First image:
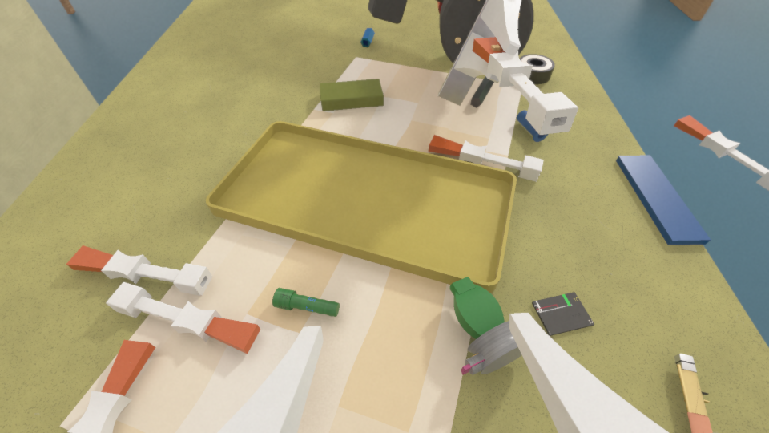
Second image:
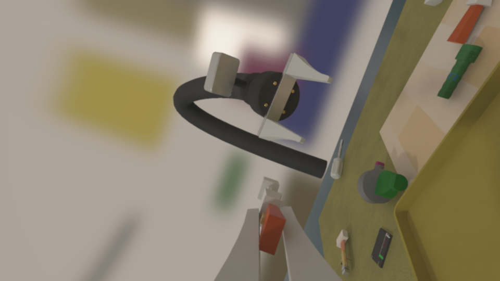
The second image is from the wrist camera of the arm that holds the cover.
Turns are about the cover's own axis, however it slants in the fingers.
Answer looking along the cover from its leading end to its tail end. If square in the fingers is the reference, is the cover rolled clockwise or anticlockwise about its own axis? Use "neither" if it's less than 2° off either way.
anticlockwise
